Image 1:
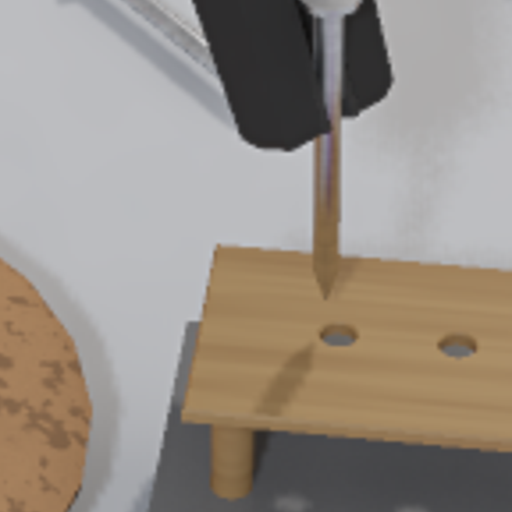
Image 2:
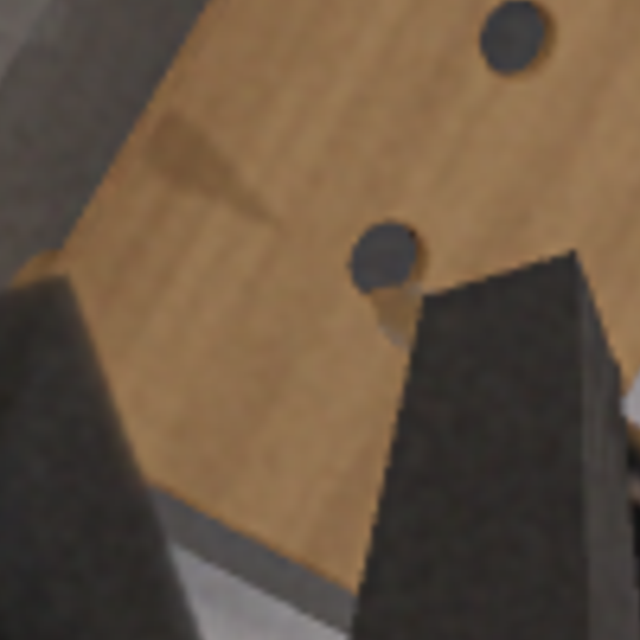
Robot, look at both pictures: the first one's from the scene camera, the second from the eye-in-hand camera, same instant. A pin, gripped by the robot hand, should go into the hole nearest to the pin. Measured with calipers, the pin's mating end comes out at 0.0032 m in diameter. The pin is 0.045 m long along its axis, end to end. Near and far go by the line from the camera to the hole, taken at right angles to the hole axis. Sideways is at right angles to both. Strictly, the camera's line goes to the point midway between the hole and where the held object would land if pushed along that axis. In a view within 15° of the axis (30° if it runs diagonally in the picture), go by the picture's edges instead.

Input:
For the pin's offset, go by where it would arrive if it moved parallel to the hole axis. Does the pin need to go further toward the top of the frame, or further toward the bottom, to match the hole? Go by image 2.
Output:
Further toward the top

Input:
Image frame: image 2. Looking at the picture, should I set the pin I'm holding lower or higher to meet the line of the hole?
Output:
higher

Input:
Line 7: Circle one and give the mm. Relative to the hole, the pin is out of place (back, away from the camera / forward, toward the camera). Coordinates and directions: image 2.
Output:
Forward, toward the camera, 1.6 mm
